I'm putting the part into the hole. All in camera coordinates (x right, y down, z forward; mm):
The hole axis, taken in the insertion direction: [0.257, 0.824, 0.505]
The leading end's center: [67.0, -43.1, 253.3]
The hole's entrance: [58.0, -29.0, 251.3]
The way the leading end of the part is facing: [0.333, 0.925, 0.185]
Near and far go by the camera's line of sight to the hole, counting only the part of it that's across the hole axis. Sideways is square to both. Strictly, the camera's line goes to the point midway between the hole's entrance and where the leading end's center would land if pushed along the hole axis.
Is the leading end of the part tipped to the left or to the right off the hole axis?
Right
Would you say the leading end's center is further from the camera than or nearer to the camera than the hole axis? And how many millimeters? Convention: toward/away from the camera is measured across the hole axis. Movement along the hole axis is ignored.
10.7 mm further
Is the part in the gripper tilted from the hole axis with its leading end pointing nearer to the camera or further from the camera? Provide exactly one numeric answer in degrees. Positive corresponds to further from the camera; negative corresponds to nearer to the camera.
-18.1
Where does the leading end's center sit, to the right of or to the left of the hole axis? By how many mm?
10.1 mm right
